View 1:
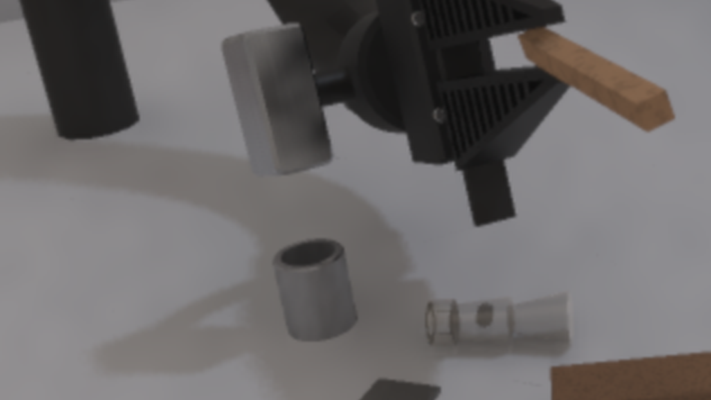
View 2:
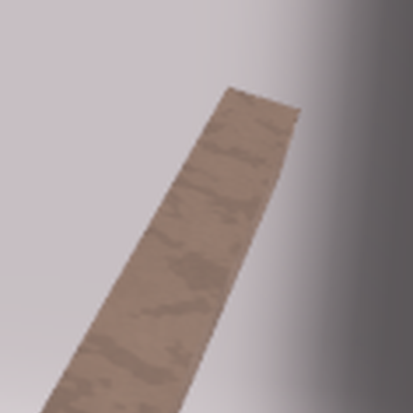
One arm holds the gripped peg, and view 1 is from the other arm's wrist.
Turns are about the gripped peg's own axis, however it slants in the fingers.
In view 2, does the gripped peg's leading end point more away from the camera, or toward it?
Away

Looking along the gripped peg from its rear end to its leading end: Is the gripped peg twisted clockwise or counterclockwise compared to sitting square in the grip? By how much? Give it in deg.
14.0° clockwise

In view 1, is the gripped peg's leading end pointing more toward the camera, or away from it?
Toward

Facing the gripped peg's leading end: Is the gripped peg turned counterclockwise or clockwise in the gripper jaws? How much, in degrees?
14.0° counterclockwise
